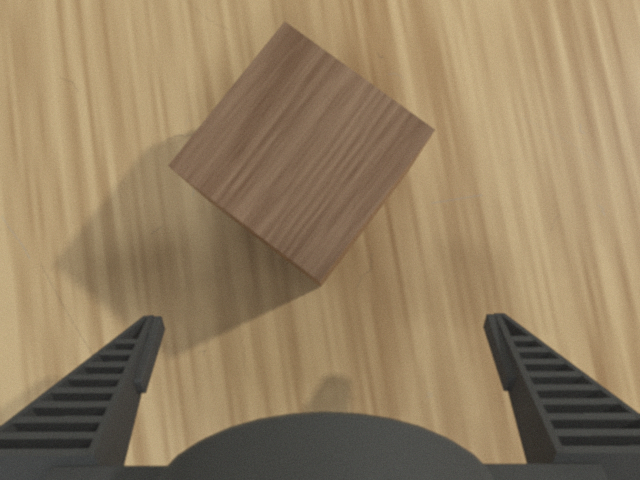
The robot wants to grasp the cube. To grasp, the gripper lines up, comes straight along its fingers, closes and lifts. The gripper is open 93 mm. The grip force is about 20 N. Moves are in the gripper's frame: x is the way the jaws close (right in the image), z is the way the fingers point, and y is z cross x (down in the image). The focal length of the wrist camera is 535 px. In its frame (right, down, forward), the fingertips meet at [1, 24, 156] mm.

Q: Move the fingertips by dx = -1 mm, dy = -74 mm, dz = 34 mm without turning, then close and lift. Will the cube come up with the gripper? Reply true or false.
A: false

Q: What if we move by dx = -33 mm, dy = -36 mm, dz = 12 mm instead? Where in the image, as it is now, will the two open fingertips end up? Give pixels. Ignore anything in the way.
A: [23, 197] and [371, 195]
